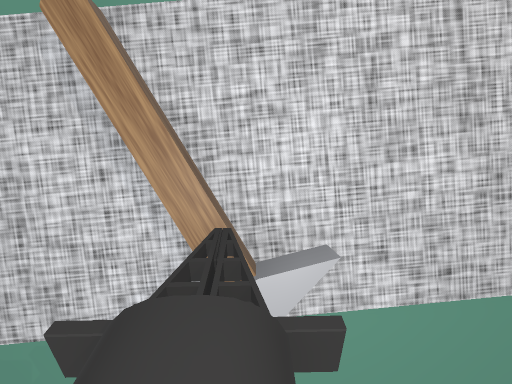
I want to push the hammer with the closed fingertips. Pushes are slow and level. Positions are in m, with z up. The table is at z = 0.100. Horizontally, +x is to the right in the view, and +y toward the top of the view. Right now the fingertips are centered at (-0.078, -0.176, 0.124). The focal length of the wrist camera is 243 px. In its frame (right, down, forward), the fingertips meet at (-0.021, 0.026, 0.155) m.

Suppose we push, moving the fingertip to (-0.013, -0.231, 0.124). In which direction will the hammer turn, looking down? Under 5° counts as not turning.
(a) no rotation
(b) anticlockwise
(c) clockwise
c

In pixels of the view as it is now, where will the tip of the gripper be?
(322, 314)
